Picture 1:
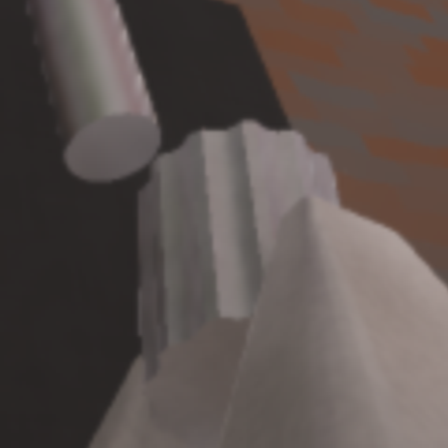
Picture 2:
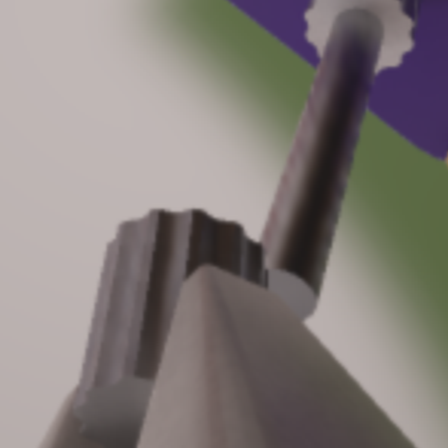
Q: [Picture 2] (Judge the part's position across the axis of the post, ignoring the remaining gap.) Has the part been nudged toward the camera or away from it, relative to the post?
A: Toward it

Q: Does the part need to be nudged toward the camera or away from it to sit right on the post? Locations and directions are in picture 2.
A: Away from it

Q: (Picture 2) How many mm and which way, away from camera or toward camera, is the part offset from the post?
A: 3.8 mm toward the camera.

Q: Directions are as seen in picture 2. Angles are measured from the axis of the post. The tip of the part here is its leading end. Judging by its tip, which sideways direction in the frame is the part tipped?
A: Left

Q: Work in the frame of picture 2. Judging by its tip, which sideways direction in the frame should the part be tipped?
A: Right

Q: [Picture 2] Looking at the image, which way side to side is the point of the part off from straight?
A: Left

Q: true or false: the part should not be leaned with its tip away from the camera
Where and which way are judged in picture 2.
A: false

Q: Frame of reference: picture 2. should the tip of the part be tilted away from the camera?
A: yes

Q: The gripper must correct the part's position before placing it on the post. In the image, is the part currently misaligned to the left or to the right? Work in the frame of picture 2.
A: To the left
